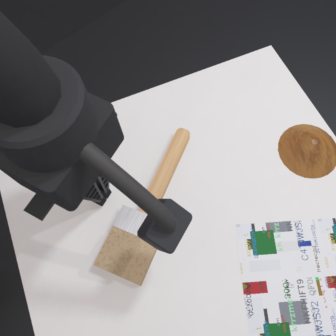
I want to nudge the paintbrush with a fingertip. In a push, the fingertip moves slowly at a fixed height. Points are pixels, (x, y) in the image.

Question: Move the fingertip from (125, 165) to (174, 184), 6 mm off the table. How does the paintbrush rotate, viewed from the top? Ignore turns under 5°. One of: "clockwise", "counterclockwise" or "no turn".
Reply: clockwise
